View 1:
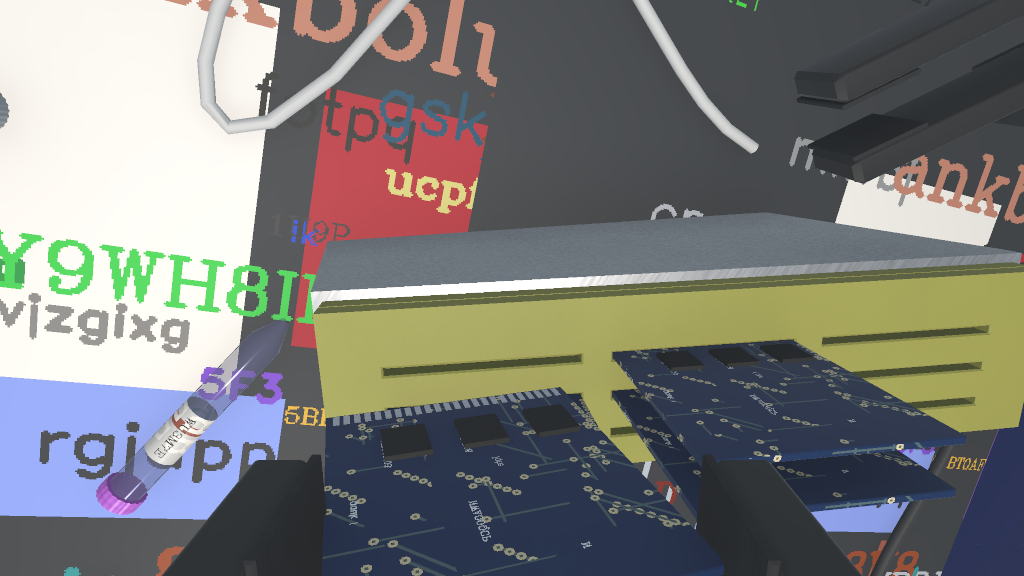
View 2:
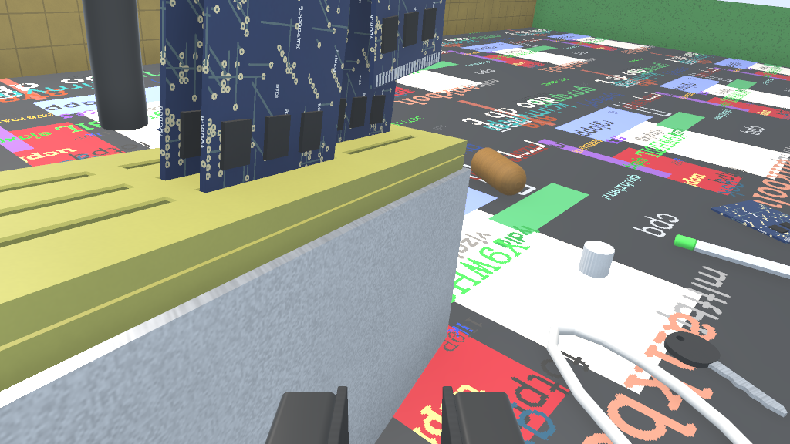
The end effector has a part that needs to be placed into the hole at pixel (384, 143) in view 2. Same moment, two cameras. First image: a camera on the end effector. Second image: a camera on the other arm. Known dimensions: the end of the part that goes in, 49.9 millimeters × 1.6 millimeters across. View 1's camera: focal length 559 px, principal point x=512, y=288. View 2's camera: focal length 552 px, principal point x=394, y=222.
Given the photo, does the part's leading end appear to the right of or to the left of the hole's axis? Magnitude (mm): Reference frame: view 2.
4.7 mm right
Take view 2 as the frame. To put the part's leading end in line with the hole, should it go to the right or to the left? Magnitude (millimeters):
4.7 mm left
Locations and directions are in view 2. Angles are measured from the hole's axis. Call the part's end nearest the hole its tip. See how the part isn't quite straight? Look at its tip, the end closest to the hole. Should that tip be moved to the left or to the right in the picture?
Left
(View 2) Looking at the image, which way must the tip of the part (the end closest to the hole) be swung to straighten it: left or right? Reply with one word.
left
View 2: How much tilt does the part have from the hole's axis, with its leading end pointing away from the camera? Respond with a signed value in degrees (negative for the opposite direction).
9
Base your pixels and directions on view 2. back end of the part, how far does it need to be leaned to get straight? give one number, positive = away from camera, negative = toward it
+9°
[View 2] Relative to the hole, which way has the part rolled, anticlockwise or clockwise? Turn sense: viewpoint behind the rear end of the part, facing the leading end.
clockwise
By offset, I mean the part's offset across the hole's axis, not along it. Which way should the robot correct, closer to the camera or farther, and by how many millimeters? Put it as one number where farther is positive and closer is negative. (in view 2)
-7.6 mm
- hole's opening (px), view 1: x=484, y=365
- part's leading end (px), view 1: x=450, y=404
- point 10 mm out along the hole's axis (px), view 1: x=487, y=381
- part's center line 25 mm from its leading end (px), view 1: x=478, y=467
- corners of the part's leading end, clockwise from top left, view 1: x=328, y=417, x=557, y=386, x=557, y=393, x=329, y=424
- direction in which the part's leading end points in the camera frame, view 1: [-0.30, -0.23, 0.93]
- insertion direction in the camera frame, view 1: [-0.12, -0.24, 0.96]
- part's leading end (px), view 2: x=408, y=73
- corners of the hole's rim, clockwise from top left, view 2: x=343, y=152, x=411, y=135, x=416, y=136, x=350, y=153
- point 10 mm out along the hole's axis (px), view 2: x=388, y=113
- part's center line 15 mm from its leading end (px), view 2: x=411, y=27
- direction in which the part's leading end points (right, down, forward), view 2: [-0.05, 0.88, 0.47]
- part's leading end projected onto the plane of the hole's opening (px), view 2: x=398, y=141
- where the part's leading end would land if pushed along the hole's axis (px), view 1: x=448, y=364
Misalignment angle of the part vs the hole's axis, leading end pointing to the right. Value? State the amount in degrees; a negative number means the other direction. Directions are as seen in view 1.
-10
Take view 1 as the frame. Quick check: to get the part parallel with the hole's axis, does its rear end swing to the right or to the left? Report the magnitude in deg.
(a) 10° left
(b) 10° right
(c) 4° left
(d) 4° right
a
